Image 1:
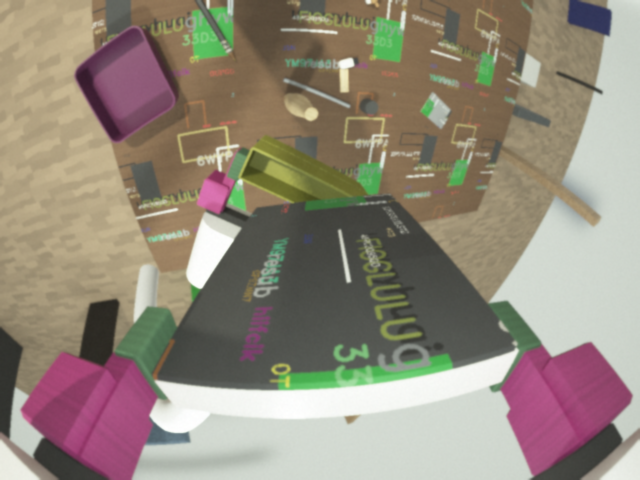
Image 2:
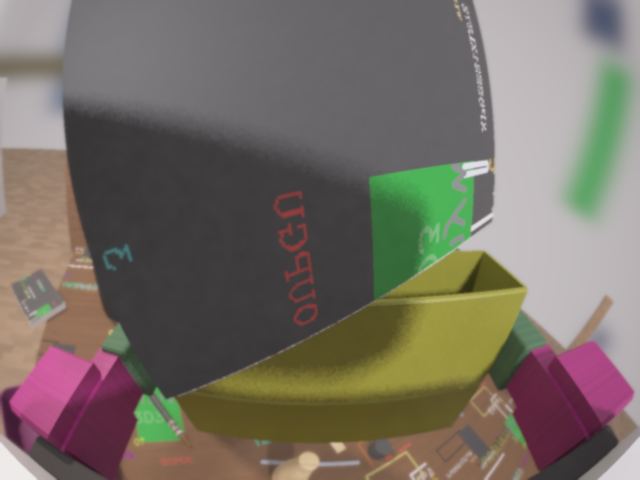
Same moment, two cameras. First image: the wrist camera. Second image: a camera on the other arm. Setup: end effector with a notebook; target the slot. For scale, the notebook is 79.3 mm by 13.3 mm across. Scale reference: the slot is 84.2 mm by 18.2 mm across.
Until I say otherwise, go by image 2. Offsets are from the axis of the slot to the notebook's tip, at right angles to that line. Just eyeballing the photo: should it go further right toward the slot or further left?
It should go further left.
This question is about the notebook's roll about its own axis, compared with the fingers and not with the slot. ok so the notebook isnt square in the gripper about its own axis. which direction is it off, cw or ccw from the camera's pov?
ccw
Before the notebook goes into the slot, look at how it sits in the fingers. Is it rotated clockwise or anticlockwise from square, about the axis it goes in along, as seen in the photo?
It's rotated anticlockwise from square.
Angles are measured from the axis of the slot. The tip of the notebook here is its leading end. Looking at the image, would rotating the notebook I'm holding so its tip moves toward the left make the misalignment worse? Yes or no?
No
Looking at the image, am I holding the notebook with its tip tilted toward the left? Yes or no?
No
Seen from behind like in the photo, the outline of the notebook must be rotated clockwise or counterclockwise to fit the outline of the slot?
clockwise
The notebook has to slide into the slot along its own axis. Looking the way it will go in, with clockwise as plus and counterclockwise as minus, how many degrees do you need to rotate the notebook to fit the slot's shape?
+35°
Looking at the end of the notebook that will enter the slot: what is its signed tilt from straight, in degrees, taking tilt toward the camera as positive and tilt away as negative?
2°
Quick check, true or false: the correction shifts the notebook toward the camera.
False
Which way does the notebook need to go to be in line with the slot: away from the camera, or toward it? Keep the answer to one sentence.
It needs to go away from the camera.
